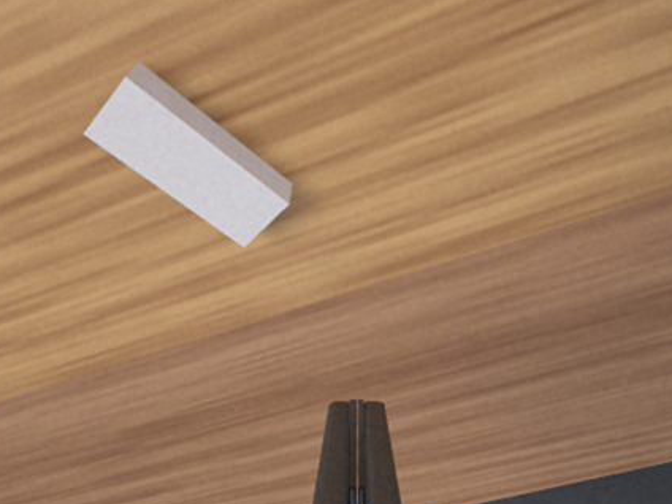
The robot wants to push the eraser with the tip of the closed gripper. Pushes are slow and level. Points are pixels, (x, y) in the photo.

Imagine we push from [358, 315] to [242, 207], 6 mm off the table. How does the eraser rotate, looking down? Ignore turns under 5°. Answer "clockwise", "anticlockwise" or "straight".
straight
